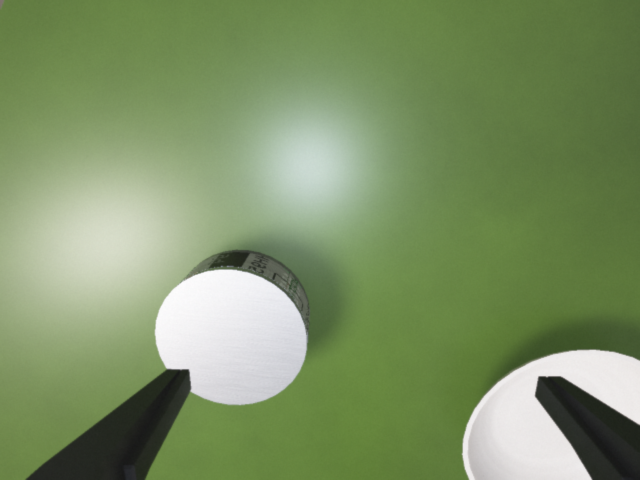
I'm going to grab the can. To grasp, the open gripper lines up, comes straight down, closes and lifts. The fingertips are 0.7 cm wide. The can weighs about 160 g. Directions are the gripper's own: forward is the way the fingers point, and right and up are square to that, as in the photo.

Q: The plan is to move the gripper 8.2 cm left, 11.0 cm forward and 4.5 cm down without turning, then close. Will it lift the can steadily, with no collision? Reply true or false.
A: false

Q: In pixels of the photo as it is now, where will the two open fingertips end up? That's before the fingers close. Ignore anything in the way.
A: (123, 327) and (291, 330)
